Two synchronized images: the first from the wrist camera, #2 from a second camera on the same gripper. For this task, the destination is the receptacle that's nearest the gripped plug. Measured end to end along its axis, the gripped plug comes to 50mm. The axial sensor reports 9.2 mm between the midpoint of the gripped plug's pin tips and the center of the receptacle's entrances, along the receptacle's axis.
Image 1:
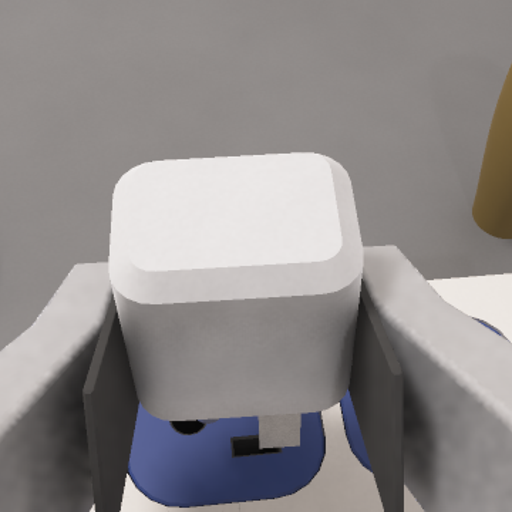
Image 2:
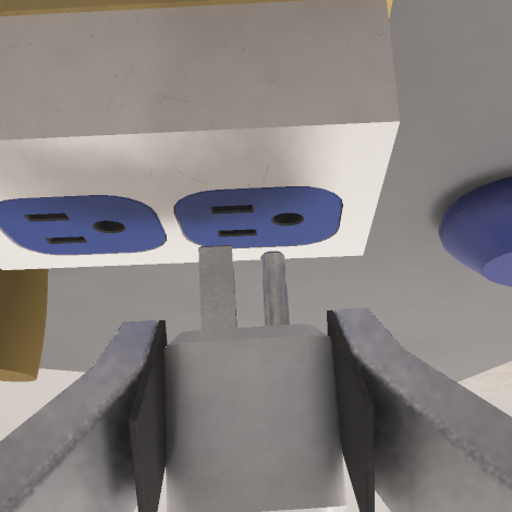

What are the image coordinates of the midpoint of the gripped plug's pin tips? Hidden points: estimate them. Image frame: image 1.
(244, 409)
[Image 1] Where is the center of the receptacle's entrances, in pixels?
(222, 413)
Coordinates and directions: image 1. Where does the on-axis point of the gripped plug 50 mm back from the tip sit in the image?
(233, 210)
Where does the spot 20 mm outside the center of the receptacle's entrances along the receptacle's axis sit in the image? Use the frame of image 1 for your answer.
(221, 353)
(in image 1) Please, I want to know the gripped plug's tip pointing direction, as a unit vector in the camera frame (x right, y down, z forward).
[0.02, 0.67, 0.74]
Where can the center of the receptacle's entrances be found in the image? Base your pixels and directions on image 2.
(259, 220)
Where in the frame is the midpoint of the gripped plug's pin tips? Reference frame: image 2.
(242, 255)
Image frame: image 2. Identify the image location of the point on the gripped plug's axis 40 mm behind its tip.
(254, 465)
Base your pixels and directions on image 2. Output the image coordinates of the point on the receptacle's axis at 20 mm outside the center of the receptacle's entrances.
(262, 313)
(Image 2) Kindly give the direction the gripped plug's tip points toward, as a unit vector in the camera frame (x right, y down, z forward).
[-0.06, -0.94, 0.33]
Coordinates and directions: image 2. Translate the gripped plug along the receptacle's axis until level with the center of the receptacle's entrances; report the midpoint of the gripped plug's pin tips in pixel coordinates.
(242, 213)
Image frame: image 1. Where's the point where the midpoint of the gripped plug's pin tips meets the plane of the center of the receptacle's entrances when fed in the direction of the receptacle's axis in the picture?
(244, 434)
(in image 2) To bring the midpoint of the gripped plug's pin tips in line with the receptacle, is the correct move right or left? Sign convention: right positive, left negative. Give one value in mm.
4
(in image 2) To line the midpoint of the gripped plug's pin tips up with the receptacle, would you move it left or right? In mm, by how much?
right, 4 mm
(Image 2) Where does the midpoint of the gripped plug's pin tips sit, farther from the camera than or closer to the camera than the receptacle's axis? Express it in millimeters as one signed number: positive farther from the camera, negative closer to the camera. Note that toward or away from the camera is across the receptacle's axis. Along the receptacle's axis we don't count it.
-4
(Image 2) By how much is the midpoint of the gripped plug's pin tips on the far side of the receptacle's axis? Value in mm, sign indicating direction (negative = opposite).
-4
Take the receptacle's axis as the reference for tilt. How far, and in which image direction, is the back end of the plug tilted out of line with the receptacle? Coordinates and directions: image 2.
2° to the right
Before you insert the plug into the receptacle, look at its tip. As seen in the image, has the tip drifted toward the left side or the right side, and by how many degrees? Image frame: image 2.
The left side, 2 degrees
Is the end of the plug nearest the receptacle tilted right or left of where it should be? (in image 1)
right
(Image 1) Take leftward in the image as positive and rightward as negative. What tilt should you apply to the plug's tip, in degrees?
2°
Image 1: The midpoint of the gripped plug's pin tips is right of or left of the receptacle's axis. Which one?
right
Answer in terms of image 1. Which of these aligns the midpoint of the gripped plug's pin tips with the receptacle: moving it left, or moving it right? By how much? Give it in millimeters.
left, 4 mm
